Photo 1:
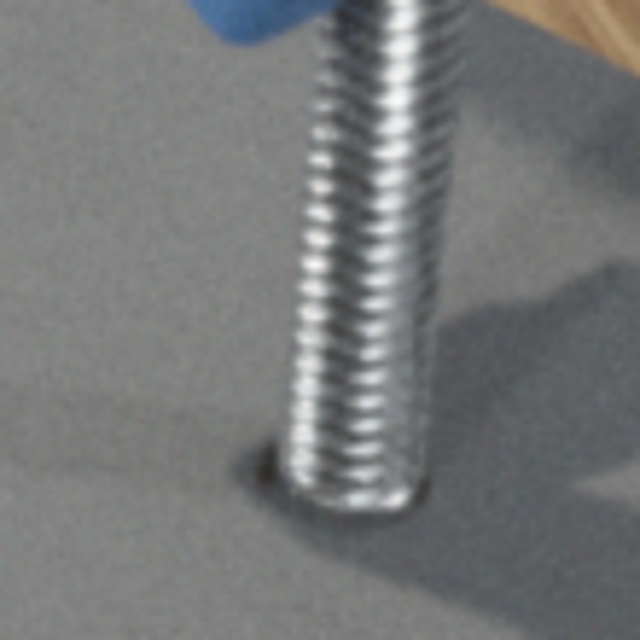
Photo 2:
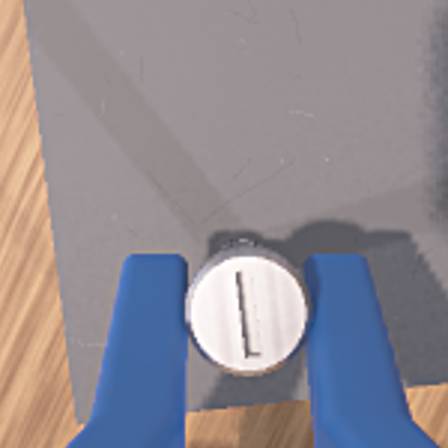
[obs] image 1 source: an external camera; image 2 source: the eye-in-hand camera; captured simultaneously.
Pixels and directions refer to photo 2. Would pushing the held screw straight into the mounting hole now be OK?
Yes. It's lined up and straight, so guide it straight in.
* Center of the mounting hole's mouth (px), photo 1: (343, 478)
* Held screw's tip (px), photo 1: (348, 473)
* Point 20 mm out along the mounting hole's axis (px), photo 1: (373, 175)
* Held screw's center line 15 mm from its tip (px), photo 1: (370, 248)
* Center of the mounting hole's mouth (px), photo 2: (239, 261)
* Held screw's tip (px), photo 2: (241, 261)
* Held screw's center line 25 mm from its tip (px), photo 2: (244, 281)
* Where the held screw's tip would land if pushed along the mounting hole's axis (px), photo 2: (241, 261)
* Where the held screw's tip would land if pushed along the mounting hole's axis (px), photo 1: (348, 475)
